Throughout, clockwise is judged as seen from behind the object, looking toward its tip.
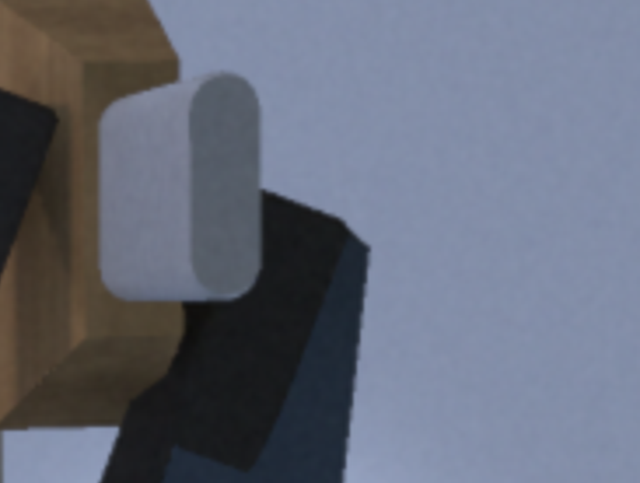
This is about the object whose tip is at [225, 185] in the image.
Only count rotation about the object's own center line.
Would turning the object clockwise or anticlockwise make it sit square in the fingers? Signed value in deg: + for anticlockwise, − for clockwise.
21
